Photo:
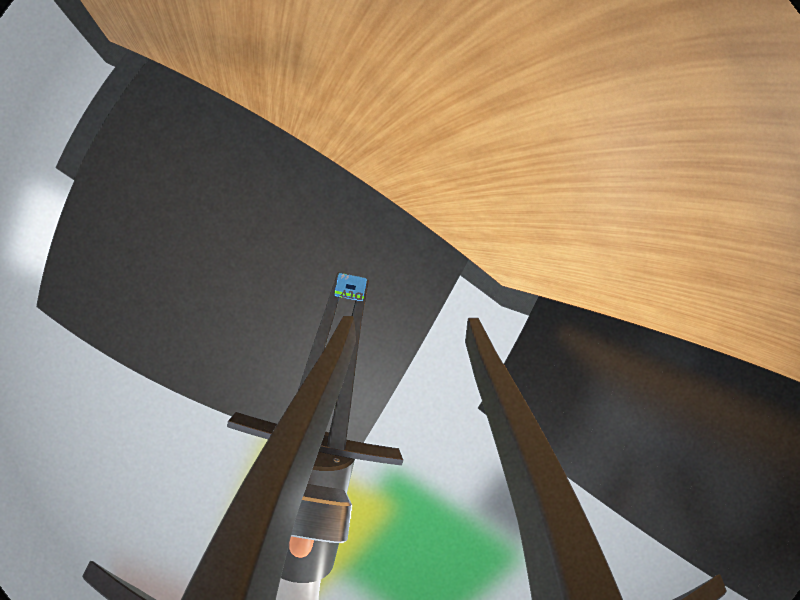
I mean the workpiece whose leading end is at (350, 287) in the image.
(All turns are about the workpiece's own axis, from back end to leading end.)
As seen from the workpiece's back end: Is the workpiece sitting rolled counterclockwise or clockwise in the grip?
Clockwise
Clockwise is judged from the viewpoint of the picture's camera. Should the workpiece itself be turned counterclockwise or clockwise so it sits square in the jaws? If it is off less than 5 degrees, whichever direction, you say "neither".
neither
